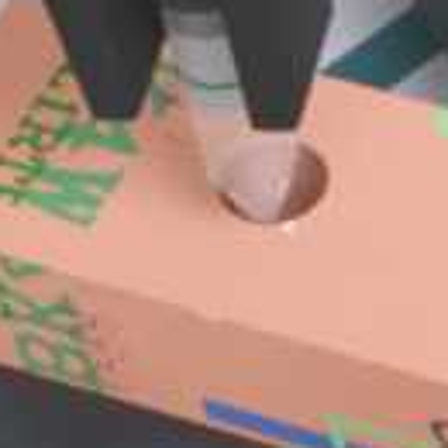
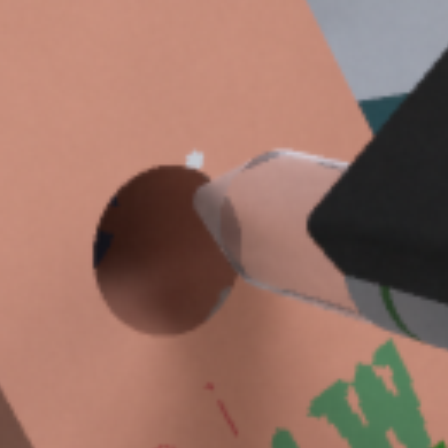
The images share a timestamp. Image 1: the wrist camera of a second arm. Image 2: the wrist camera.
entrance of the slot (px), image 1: (274,182)
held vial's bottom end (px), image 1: (266,213)
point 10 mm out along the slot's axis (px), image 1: (256,114)
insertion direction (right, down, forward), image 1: [0.04, 0.61, 0.79]
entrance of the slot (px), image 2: (168,250)
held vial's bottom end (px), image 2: (208,200)
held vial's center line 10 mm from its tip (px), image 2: (302,226)
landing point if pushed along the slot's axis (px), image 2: (206,200)
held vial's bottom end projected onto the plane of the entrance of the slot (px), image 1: (267,214)
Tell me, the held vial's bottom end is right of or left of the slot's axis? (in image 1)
left
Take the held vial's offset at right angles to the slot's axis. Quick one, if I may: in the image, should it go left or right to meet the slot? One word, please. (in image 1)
right
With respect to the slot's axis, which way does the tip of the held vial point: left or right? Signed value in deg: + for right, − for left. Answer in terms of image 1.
0.0
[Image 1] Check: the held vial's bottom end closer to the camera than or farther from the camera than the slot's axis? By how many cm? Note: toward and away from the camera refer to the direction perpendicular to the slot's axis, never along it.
0.40 cm closer
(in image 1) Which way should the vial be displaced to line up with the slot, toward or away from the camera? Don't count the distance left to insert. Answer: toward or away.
away
